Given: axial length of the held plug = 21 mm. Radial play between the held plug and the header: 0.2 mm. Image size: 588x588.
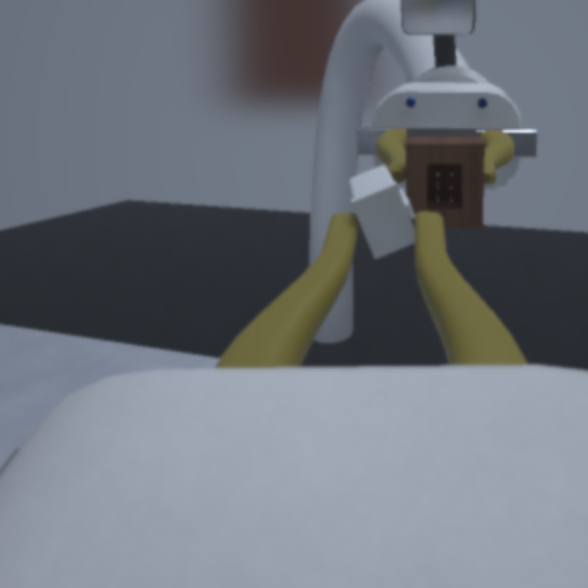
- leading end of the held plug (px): [375, 194]
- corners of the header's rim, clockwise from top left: [426, 163], [463, 163], [462, 209], [426, 209]
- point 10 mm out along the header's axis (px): [446, 195]
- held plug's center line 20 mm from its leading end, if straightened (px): [370, 216]
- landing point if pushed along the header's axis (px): [379, 179]
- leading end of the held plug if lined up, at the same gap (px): [448, 202]
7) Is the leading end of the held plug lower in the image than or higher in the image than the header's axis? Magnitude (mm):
higher, 2 mm
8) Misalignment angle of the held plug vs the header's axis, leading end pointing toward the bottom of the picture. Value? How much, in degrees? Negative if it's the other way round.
-3
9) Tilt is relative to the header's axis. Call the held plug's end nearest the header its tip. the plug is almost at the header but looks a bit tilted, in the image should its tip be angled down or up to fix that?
its tip should be angled down.
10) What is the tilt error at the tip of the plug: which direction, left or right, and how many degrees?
Left, 10°
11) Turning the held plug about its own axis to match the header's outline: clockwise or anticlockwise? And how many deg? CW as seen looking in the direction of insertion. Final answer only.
clockwise, 20°
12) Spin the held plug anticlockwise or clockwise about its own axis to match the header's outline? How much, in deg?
clockwise, 20°
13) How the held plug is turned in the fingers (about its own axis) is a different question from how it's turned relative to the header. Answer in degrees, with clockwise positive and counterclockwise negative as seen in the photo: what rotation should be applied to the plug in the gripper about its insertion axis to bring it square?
+20°
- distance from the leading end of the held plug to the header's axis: 20 mm
